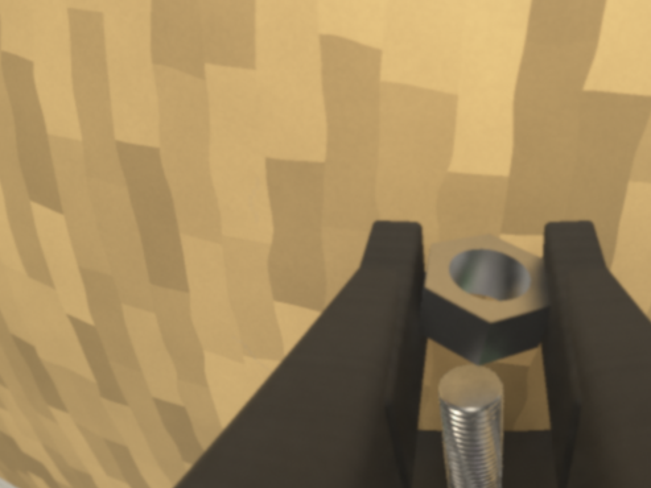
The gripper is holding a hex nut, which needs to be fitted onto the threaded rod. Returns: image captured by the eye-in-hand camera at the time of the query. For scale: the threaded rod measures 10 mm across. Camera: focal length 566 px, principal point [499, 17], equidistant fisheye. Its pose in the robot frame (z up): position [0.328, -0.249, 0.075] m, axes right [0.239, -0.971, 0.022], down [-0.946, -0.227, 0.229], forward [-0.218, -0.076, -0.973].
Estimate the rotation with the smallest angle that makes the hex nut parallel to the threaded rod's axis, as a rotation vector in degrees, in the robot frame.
[0, 0, 11]
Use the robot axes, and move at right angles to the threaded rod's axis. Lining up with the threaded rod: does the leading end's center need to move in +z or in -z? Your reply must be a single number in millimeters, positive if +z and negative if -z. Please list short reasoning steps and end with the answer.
Move right ≈ -1.3 mm, along [0.23, -0.97, -0.03]
Move away from the camera ≈ -0.9 mm, along [-0.01, 0.03, -1.00]
z: -1.3 × -0.03 + -0.9 × -1.0 = 0.9 mm
Final answer: 0.9
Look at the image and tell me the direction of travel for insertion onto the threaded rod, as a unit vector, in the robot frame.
[-0.97, -0.23, 0.00]
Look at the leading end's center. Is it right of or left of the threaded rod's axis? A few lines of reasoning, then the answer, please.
Leading end at [478, 318], threaded rod at [470, 385]
Gap along the axis ≈ 14.0 mm
Pushed straight on, it lands at [479, 381]
Its miss has a component of 9.0 px right
Scale that way ≈ 6.69 px/mm
Offset = 9.0 / 6.69 = 1.3 mm
Final answer: right
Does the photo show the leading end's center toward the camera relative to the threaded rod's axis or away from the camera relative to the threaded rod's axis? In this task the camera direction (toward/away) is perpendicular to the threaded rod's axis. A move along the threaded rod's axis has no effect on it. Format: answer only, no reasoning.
away
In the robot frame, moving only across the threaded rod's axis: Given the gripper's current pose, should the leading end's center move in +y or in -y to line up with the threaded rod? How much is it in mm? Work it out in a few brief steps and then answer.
Move right ≈ -1.3 mm, along [0.23, -0.97, -0.03]
Move away from the camera ≈ -0.9 mm, along [-0.01, 0.03, -1.00]
y: -1.3 × -0.97 + -0.9 × 0.03 = 1.2 mm
Final answer: +y, 1.2 mm
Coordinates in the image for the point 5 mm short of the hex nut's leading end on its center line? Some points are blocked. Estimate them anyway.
[484, 293]
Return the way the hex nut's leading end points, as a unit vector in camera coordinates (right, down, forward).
[-0.20, 0.95, 0.22]
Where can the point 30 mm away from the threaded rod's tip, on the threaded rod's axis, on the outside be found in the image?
[465, 230]
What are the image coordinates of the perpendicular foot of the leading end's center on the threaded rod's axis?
[468, 323]
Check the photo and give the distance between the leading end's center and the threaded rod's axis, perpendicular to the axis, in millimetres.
1.6 mm
